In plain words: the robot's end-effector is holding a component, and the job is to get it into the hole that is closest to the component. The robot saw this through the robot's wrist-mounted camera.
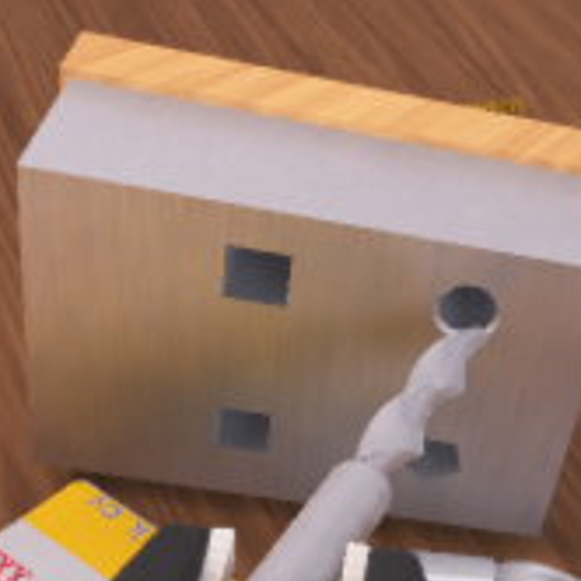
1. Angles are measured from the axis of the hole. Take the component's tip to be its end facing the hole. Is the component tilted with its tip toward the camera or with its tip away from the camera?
It's tilted 15° with its tip away from the camera.
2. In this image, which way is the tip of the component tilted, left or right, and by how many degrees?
Right, 14 degrees
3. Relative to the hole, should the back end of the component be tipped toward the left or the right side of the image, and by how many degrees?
Toward the right side, 14 degrees
